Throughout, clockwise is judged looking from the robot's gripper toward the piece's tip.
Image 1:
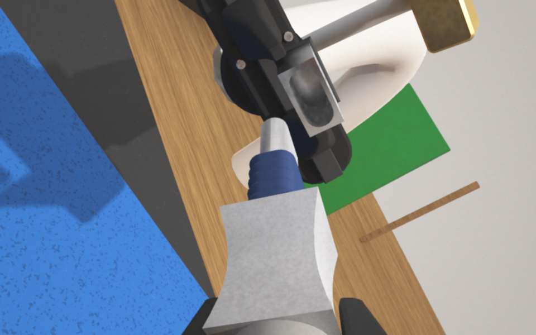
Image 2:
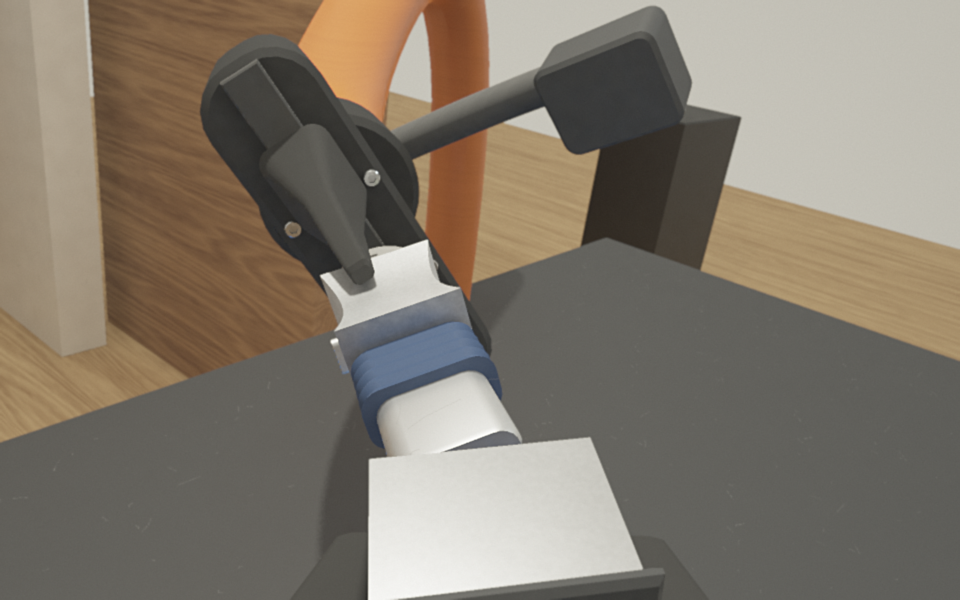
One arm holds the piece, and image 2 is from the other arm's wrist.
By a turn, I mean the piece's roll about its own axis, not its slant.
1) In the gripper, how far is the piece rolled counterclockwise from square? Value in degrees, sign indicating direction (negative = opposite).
16
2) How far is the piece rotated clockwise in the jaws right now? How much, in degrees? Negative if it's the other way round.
-16
